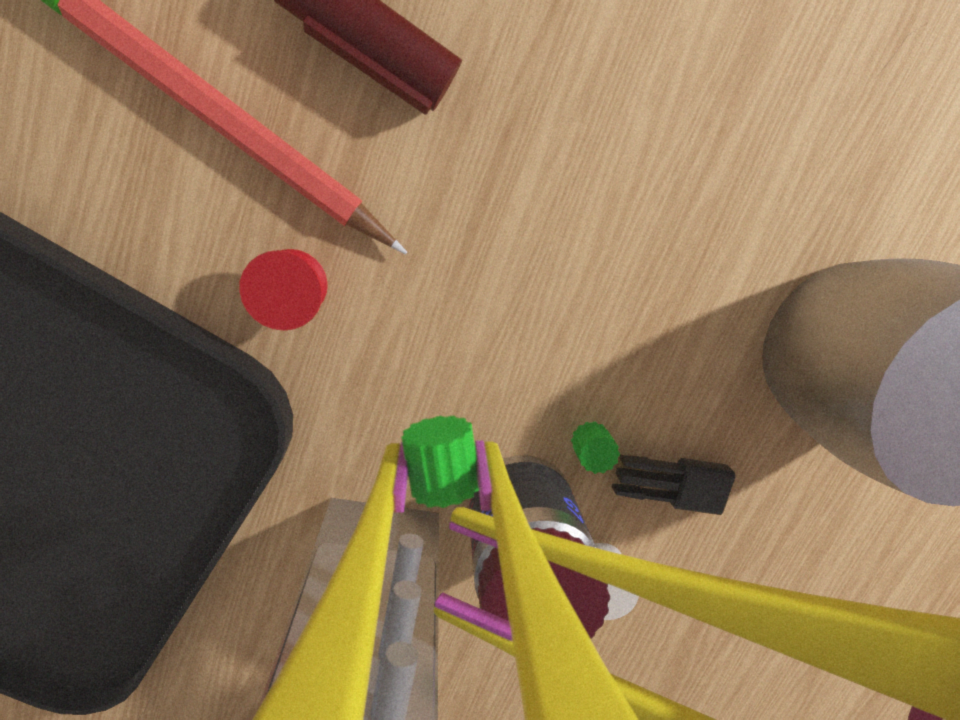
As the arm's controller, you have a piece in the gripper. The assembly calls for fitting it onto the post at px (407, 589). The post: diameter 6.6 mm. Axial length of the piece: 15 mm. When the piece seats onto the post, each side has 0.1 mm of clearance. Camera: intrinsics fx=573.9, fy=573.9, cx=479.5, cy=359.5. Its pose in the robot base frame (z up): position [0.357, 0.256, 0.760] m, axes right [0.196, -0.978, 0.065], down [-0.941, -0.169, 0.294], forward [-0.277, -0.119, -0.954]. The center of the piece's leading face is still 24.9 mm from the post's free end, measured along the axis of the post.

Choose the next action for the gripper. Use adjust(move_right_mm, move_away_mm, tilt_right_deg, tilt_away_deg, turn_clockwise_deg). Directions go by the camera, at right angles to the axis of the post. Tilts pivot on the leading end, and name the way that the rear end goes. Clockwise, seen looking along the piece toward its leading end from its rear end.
adjust(-4.2, -5.7, 18, 2, 0)
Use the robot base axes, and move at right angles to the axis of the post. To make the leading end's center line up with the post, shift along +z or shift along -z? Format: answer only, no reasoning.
+z
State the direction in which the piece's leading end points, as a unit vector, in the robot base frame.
[-0.95, -0.31, -0.01]
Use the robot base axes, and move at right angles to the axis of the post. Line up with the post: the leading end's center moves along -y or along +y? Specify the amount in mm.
5 mm +y
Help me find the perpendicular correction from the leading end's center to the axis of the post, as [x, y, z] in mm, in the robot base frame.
[0.0, 4.7, 5.2]
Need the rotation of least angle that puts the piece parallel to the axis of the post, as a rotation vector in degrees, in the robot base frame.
[0, 1, -18]
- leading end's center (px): (445, 488)
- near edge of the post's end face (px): (405, 599)
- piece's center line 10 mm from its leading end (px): (439, 450)
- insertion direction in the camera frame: [-0.20, 0.94, 0.28]
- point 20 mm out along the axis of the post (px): (421, 516)
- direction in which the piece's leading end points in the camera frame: [0.12, 0.94, 0.31]
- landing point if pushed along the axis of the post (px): (427, 577)
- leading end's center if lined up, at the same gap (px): (425, 497)
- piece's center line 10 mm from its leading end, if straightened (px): (453, 450)
